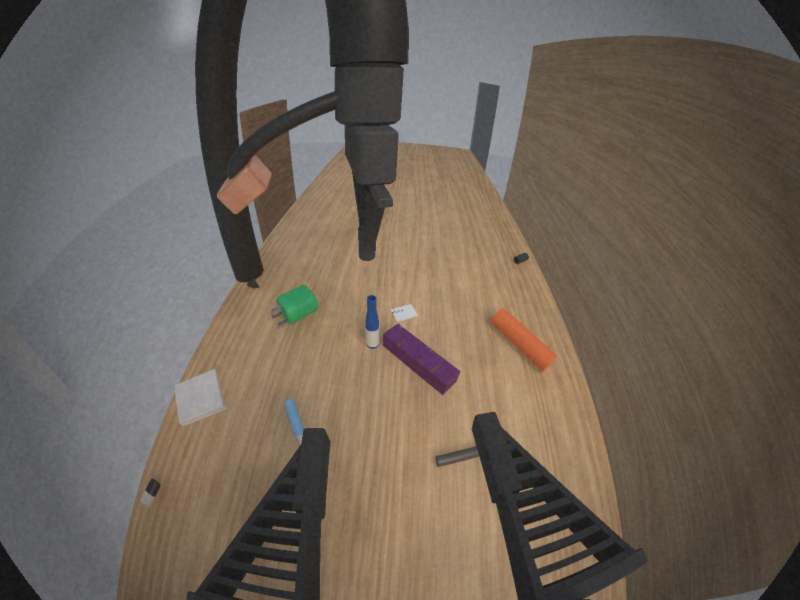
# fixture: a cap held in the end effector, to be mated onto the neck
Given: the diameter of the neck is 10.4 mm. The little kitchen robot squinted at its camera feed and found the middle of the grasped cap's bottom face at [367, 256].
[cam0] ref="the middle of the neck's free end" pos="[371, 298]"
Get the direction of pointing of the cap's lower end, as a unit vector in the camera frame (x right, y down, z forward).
[-0.06, 0.70, 0.71]

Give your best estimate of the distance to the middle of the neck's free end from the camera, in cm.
31.5 cm

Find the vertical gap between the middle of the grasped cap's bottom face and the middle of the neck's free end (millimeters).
56

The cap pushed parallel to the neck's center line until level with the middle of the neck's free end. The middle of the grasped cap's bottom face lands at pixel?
[368, 298]
